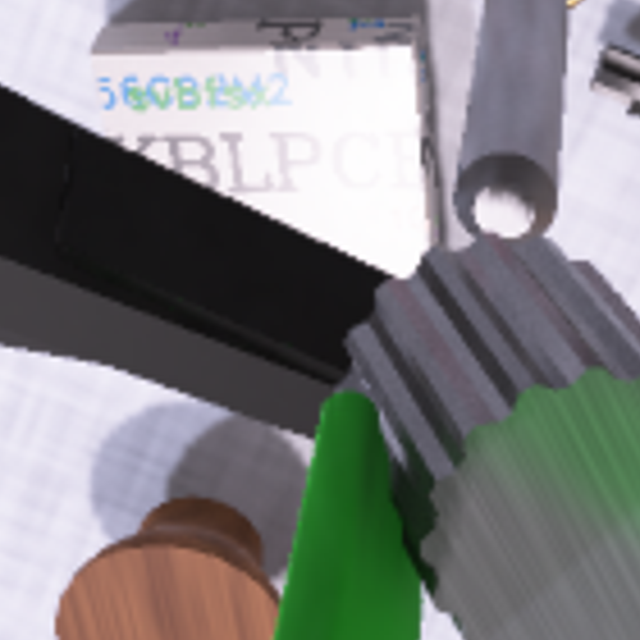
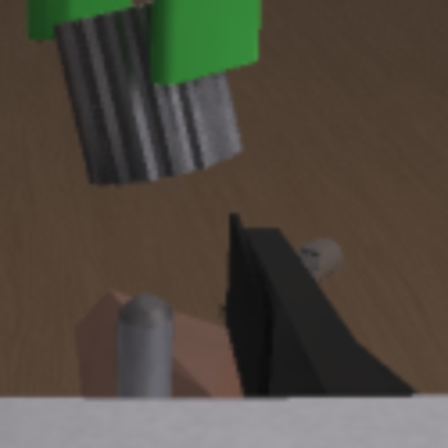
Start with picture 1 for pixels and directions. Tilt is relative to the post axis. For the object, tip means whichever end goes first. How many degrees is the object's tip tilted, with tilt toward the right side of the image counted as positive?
-19°

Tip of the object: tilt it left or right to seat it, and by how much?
Right by 19°

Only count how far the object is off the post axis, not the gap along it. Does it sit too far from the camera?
Yes.

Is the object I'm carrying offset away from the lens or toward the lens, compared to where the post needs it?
It's offset away from the lens.

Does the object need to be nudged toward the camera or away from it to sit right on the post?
Toward it

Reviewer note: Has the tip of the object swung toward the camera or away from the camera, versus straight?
The tip has swung 7° away from the camera.

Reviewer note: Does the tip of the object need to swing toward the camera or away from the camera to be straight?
The tip needs to swing 7° toward the camera.

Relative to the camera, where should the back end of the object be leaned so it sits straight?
Away from the camera
